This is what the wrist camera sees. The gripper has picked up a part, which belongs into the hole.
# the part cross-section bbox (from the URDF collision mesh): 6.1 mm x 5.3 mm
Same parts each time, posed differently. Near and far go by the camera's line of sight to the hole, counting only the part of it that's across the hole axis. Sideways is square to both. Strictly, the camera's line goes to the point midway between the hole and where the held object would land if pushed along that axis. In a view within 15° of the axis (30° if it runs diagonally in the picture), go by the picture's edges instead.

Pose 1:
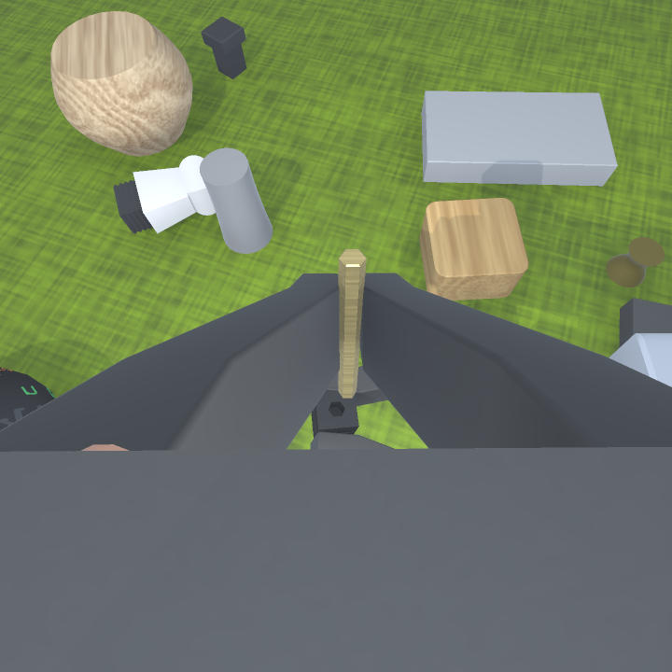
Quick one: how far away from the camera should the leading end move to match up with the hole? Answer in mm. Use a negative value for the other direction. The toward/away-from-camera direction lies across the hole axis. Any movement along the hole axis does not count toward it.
1.2
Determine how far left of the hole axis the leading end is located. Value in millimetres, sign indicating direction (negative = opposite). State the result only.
-1.0
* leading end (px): [347, 391]
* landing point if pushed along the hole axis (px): [337, 412]
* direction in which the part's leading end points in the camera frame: [0.00, 0.59, 0.81]

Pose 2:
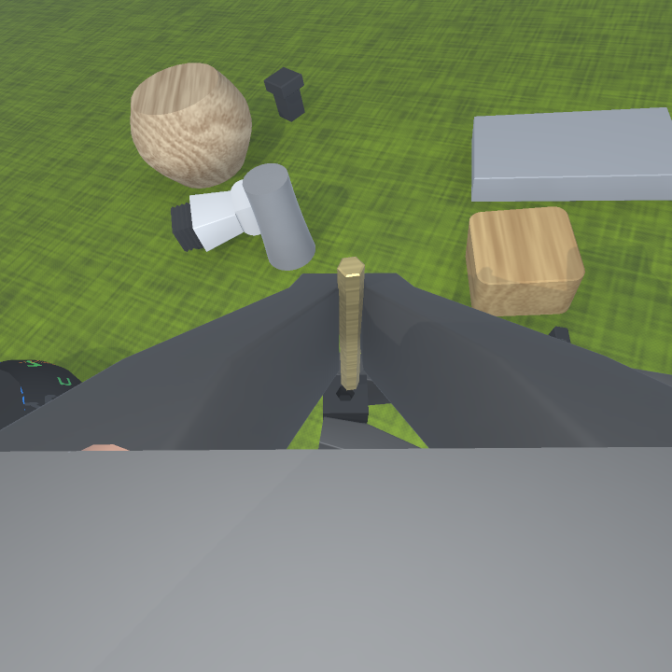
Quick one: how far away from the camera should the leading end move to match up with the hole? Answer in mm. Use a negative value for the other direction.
-0.8
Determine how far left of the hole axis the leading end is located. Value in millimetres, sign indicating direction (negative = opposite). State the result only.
-1.5
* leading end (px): [350, 382]
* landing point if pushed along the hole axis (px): [349, 391]
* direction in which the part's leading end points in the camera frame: [0.02, 0.51, 0.86]

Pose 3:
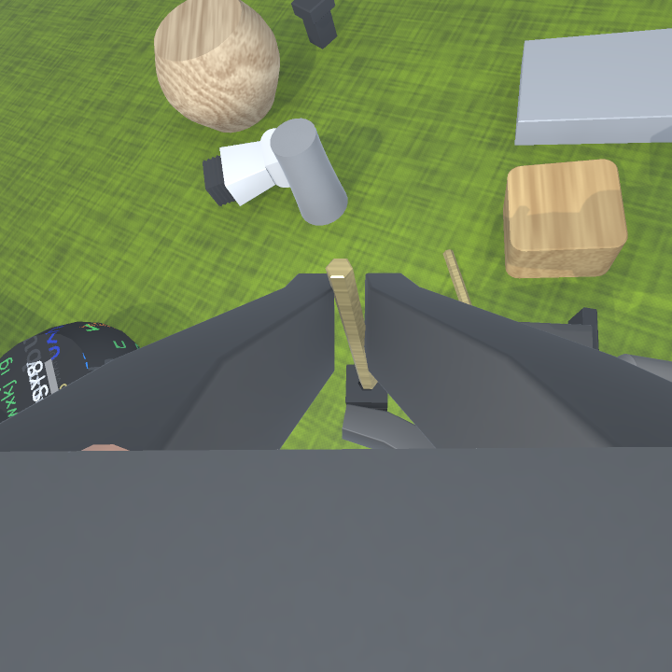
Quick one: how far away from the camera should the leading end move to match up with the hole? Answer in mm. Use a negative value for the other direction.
4.5
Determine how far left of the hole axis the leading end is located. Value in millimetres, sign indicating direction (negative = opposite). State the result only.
-0.8
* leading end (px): [368, 381]
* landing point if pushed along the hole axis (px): [369, 394]
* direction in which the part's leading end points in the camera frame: [0.16, 0.50, 0.85]
